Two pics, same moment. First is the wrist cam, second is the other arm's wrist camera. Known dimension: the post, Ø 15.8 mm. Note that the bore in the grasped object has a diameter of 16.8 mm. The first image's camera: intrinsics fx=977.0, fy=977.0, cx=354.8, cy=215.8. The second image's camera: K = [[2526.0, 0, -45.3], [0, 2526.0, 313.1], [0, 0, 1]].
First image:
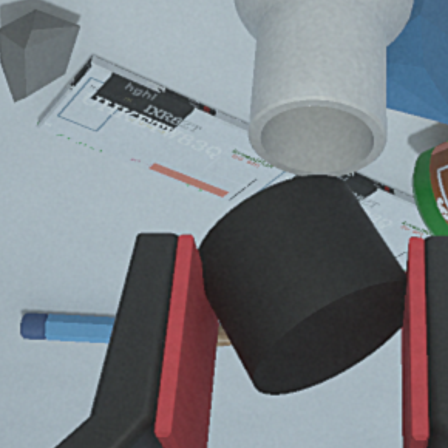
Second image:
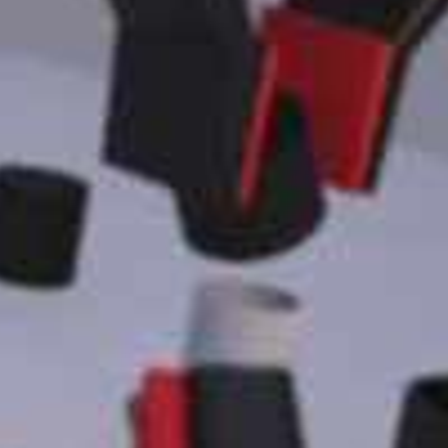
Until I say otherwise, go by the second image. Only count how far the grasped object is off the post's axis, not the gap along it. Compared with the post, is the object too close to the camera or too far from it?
Too far

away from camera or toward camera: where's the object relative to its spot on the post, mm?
away from camera, 7.8 mm

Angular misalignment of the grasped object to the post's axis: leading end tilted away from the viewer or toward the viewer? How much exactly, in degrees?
Away, 24 deg

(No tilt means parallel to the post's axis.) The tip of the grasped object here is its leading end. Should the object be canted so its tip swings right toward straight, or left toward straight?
Left

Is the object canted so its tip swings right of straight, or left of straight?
Right

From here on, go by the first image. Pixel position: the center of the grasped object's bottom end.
(273, 232)

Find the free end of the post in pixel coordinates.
(317, 140)

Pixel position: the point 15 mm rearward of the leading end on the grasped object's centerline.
(336, 337)

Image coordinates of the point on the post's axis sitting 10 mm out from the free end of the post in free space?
(314, 216)

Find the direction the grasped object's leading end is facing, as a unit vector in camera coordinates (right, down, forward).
[-0.49, -0.75, 0.44]

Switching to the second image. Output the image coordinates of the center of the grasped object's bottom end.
(253, 219)

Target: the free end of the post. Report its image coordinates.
(252, 295)

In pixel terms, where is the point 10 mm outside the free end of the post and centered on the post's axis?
(266, 225)

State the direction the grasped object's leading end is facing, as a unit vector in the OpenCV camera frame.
[0.24, 0.78, 0.58]

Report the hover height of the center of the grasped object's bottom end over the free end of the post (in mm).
8.6 mm

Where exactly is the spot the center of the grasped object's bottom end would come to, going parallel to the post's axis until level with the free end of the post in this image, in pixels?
(241, 278)

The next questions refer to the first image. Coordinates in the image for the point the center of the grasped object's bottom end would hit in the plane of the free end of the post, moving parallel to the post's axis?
(277, 170)

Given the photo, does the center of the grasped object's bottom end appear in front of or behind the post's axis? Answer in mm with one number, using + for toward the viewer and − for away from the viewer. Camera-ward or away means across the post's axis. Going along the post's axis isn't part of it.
-6.6

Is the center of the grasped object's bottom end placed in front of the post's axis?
No
